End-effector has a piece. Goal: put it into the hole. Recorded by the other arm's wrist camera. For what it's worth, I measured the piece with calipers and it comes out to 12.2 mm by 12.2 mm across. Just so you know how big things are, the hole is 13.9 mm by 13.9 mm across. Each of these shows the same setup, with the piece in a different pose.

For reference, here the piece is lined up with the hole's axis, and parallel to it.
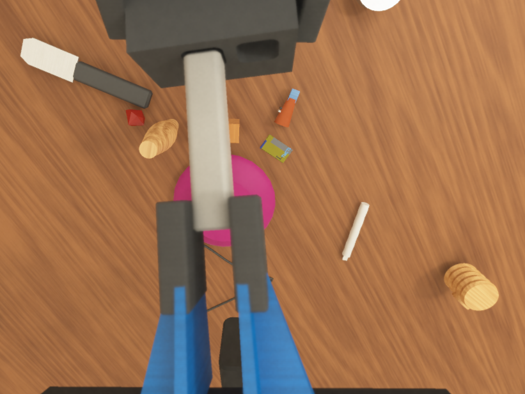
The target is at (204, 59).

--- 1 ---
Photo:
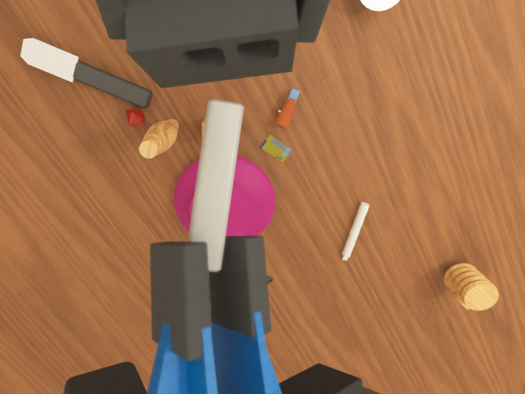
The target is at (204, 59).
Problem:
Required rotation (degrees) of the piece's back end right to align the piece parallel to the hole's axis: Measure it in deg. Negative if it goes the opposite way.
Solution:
12.2

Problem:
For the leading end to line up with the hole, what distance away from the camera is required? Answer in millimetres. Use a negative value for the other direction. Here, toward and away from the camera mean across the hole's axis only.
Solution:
-5.1

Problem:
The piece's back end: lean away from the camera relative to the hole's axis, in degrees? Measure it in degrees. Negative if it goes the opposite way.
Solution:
6.8
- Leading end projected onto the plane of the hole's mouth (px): (222, 64)

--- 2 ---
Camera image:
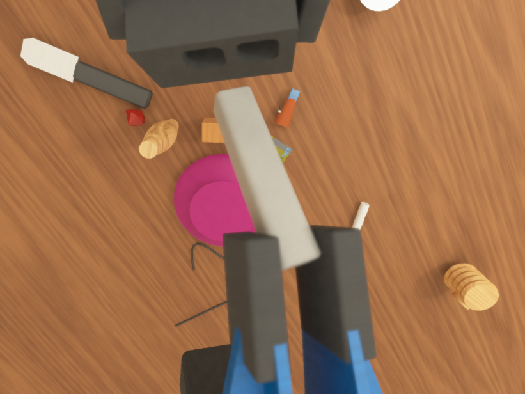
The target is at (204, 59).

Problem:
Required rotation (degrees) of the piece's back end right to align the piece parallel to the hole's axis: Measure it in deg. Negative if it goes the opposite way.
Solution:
-13.5

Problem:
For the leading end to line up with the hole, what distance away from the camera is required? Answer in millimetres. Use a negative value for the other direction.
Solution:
-1.0

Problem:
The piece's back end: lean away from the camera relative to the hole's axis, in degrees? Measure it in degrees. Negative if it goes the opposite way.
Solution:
-16.3
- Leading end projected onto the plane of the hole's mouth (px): (227, 58)

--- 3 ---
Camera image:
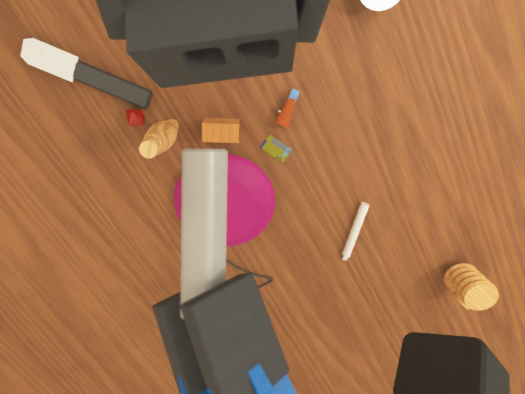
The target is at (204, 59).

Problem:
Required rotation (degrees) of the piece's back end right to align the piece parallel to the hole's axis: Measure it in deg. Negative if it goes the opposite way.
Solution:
4.5

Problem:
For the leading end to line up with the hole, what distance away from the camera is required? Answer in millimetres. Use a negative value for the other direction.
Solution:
-1.7

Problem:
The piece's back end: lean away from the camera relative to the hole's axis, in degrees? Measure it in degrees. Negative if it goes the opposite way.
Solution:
10.3
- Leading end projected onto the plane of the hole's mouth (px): (199, 61)

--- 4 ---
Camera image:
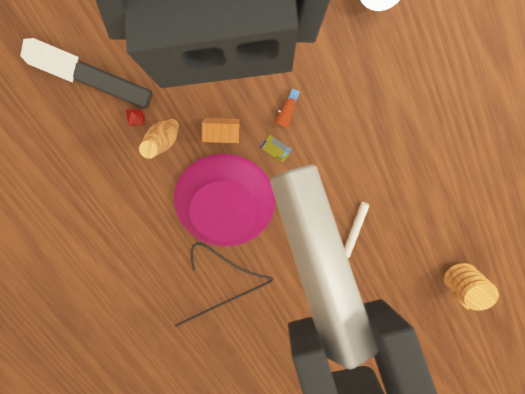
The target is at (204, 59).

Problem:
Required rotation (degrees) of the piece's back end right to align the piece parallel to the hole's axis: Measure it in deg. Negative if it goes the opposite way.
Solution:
-12.3

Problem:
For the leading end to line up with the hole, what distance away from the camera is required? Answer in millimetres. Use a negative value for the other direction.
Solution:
0.1
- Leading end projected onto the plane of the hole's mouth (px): (279, 50)

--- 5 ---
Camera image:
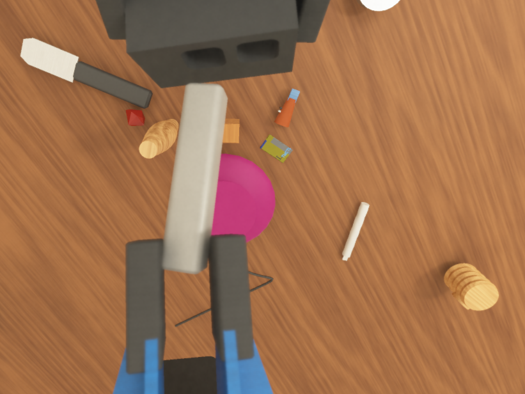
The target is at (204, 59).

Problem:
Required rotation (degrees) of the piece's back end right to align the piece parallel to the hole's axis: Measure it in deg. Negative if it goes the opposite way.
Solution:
10.8

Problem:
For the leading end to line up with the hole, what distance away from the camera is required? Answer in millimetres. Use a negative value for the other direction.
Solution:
2.3

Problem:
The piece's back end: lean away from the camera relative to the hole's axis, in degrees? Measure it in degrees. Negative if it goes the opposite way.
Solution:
-1.0
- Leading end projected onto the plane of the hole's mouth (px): (205, 55)

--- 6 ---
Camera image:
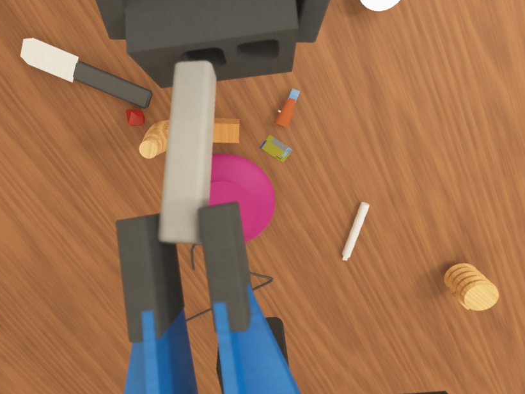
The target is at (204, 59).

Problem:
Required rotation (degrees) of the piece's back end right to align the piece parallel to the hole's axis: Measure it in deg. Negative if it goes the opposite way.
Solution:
6.8

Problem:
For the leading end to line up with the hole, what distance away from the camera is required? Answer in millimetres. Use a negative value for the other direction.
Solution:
-0.2

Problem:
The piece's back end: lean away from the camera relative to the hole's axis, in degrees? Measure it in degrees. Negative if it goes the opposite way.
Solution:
-8.7
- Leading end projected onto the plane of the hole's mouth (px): (195, 59)

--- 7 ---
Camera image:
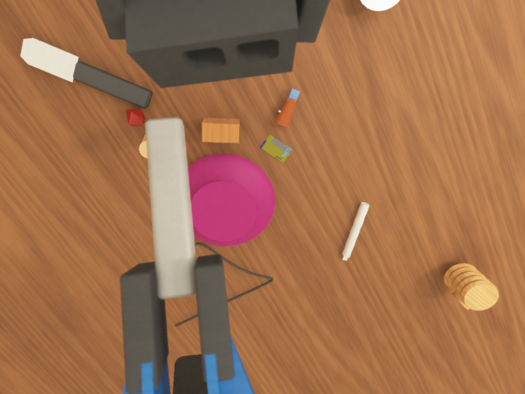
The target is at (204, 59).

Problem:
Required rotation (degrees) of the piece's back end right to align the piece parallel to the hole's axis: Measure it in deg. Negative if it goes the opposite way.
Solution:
-2.0

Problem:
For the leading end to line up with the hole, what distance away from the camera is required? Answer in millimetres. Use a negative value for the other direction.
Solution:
-6.7

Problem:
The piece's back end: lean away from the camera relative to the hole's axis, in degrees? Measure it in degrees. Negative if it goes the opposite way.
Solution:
-1.2
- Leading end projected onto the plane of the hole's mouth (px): (162, 68)
